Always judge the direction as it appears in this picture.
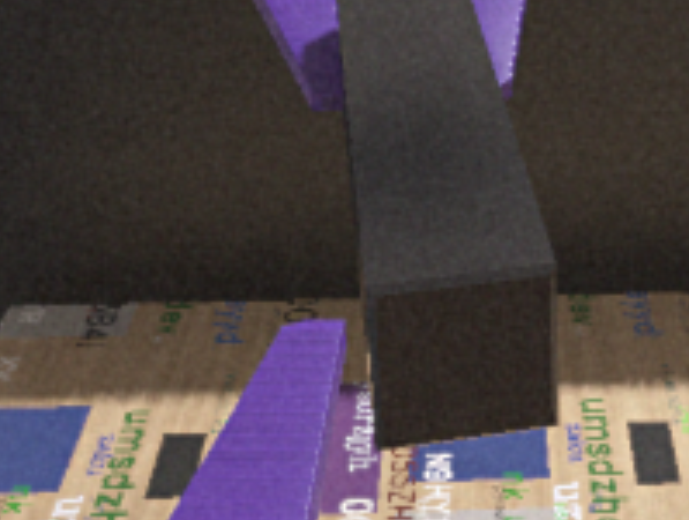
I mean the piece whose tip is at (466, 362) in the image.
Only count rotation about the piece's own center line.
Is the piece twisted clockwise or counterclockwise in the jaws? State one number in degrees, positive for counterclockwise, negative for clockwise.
2
